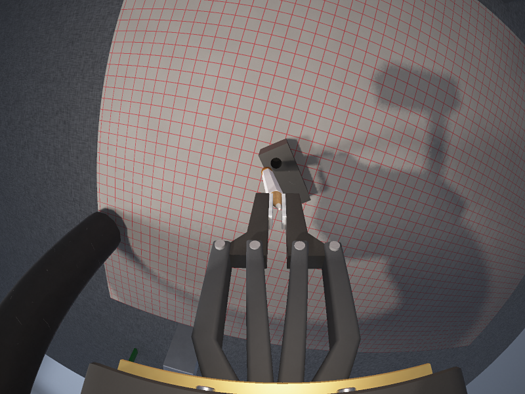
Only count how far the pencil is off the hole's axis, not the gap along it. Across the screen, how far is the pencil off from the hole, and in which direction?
9 mm to the left

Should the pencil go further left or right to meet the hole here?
right

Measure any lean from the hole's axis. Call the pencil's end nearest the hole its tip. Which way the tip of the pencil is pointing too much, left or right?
It points too much to the left.

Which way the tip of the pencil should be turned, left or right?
It should be turned to the right.

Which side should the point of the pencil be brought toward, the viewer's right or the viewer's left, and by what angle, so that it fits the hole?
The viewer's right, 6°

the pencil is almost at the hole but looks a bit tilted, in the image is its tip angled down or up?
its tip is angled down.
